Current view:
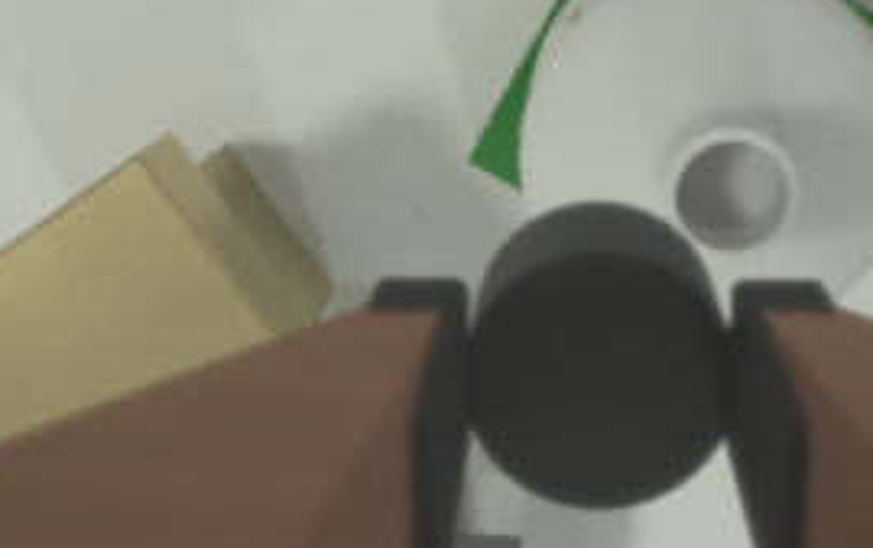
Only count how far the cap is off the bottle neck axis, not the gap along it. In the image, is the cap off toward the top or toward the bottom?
Bottom
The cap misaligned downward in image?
Yes
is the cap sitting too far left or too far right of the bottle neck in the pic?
too far left
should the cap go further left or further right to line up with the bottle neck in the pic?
further right
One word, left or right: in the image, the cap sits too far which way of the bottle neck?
left
